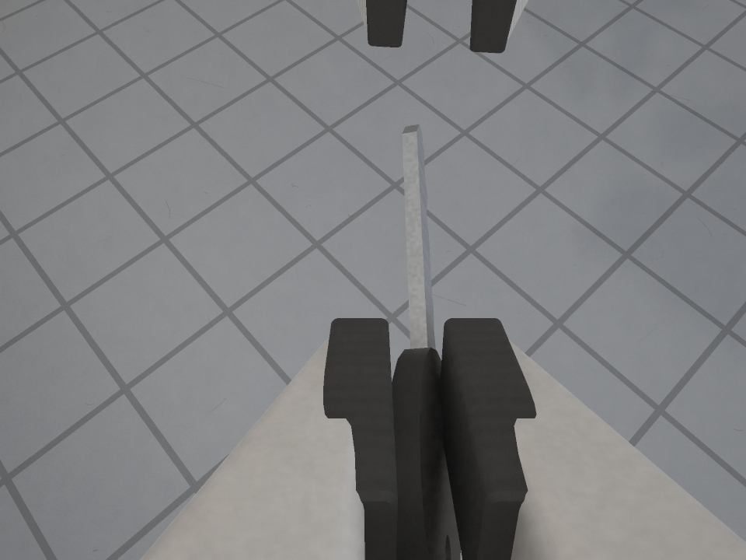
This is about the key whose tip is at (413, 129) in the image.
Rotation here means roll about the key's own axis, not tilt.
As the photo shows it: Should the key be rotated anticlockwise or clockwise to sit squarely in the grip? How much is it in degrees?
Clockwise, 15.5°

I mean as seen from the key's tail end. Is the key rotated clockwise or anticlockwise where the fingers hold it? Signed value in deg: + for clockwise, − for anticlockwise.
-15.5

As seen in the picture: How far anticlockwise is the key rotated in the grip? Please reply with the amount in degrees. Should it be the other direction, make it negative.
+15.5
